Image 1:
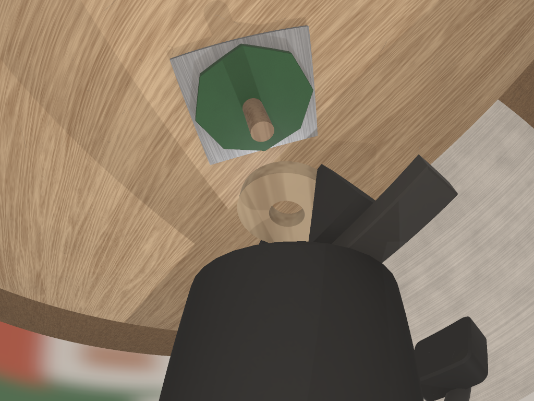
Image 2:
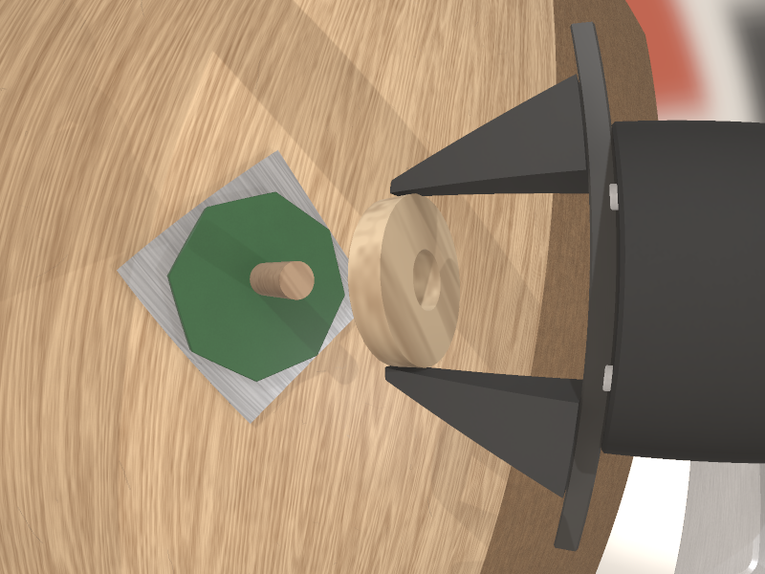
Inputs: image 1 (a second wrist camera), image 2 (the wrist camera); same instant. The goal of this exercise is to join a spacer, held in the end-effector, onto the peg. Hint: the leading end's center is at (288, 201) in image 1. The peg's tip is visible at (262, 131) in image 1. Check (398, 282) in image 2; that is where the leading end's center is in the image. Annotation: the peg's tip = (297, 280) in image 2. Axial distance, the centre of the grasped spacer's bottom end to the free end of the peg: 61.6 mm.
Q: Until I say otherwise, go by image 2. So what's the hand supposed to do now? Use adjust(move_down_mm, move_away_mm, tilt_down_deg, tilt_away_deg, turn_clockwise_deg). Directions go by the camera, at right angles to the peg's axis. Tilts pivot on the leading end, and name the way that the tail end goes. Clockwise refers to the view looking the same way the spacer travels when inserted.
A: adjust(0.6, -0.5, 5, -20, 0)
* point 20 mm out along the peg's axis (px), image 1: (269, 149)
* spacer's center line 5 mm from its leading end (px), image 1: (287, 208)
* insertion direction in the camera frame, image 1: [-0.22, -0.71, 0.67]
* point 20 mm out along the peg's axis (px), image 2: (321, 281)
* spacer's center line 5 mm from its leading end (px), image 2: (414, 281)
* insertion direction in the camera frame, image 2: [-0.61, -0.03, 0.79]
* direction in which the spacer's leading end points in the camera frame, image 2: [-0.84, 0.05, 0.54]
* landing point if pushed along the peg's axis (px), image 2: (298, 278)
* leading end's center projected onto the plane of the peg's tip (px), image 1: (261, 132)
